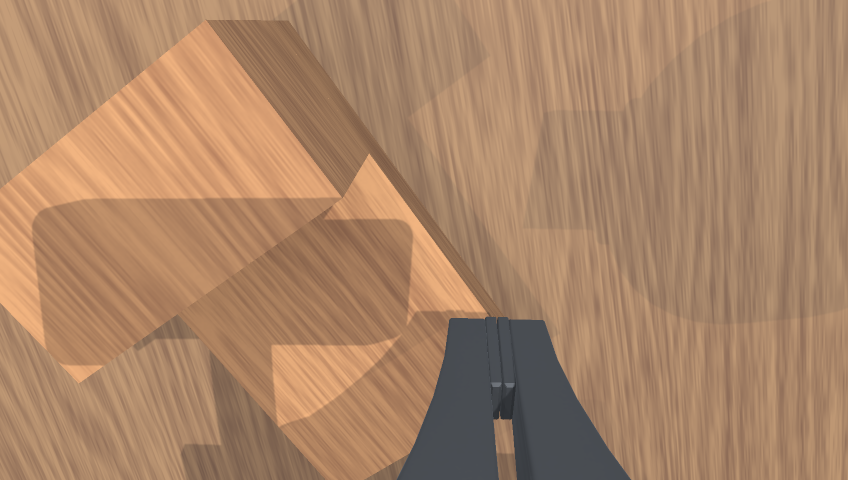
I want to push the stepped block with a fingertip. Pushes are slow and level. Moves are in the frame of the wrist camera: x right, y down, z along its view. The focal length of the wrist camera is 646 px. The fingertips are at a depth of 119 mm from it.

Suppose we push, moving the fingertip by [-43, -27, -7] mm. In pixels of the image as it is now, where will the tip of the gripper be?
[249, 184]

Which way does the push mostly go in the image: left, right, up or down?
left

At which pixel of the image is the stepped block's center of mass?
[262, 242]

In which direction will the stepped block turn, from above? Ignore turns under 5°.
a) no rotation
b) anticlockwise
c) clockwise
b

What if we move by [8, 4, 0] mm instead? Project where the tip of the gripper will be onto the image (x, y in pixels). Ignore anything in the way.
[536, 355]

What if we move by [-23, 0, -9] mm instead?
[366, 342]
